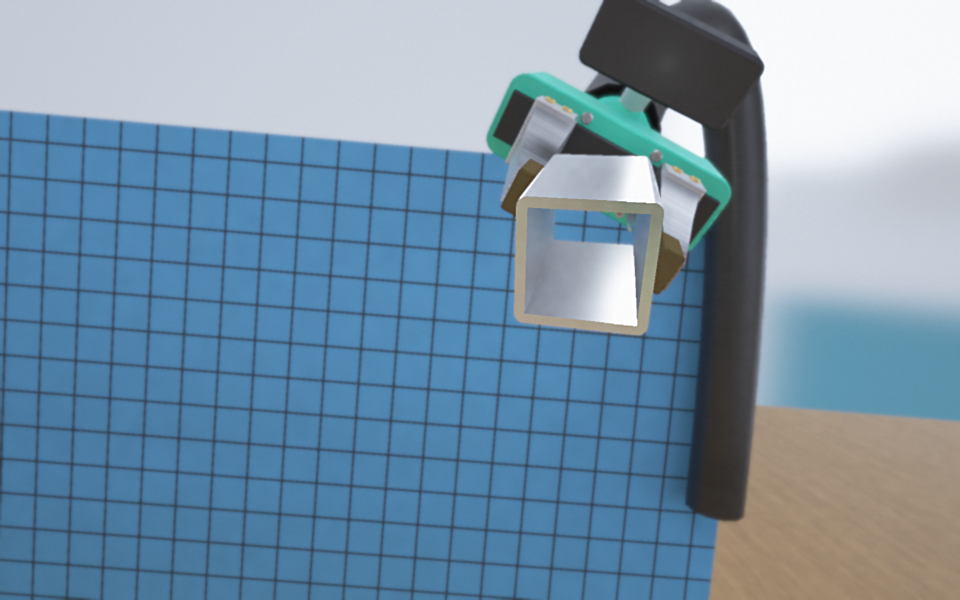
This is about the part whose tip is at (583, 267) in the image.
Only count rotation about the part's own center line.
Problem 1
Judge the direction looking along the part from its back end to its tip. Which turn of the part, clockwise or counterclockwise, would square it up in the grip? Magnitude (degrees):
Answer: counterclockwise, 26°

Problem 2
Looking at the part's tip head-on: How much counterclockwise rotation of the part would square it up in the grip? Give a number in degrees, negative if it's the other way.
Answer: -26

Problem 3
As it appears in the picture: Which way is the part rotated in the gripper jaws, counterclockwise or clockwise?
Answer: counterclockwise

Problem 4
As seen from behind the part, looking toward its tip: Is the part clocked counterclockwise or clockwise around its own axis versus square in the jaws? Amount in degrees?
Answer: clockwise, 26°
